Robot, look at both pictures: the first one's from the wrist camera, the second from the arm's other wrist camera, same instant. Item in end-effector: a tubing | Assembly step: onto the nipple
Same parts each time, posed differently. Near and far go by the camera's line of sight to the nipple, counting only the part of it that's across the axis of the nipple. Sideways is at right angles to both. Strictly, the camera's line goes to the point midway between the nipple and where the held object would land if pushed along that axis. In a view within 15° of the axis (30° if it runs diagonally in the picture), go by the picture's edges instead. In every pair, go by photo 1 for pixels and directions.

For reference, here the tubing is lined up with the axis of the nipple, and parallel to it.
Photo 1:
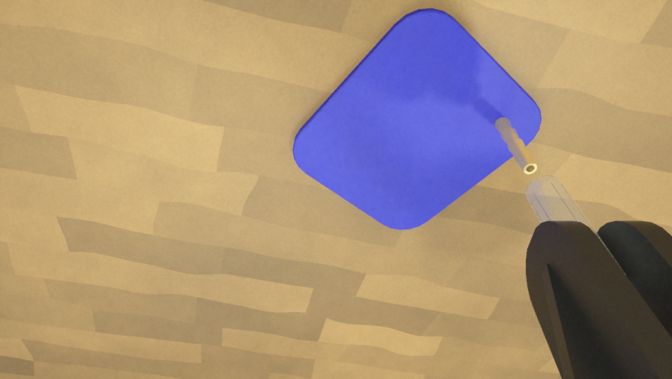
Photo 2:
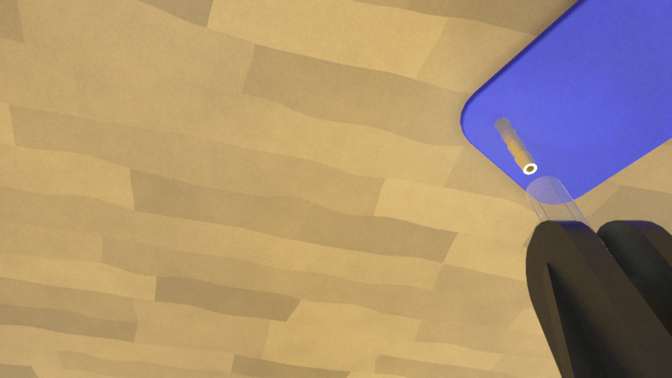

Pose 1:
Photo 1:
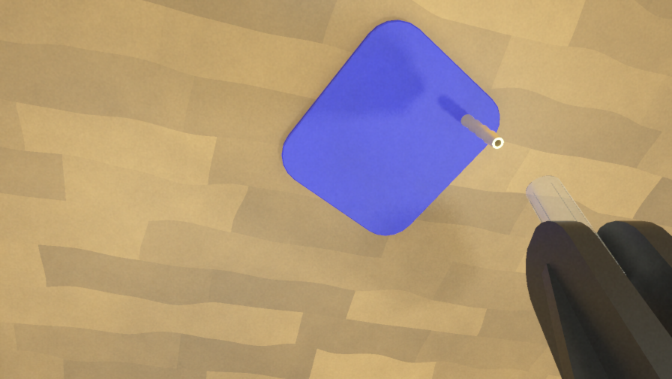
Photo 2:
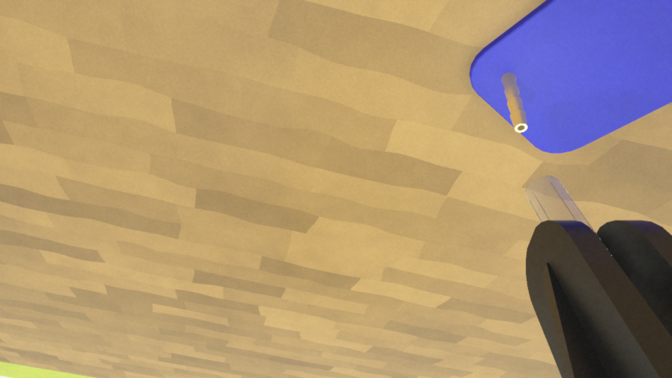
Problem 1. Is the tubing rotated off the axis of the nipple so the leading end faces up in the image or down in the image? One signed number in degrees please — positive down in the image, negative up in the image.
-13.7

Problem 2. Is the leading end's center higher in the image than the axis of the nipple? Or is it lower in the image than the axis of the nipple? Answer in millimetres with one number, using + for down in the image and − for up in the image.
+2.2

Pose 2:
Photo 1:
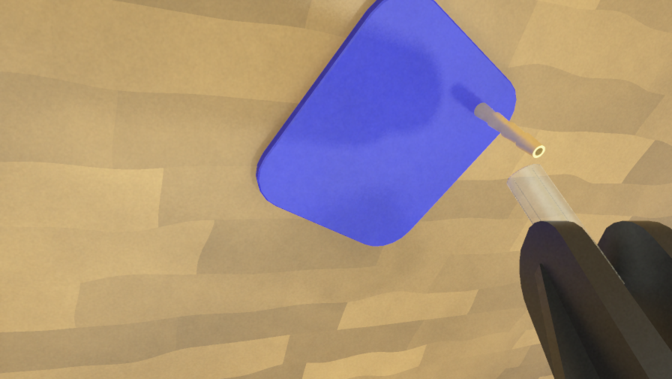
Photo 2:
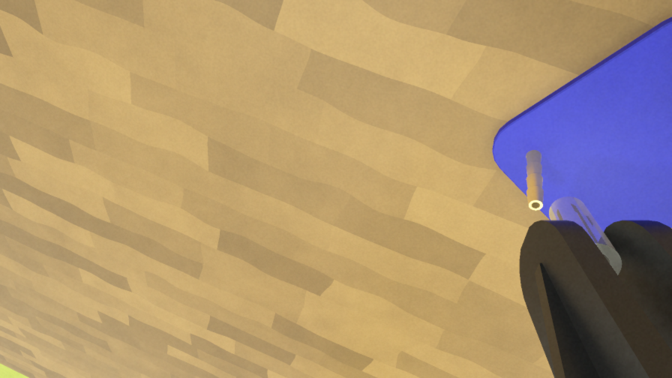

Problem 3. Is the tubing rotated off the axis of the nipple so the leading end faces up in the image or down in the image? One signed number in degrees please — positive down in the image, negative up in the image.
-15.8

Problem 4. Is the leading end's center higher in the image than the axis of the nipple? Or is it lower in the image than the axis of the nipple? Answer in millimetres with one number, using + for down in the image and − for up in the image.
+5.9

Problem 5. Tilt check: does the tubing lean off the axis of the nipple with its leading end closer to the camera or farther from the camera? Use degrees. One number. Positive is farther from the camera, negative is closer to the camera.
-14.5
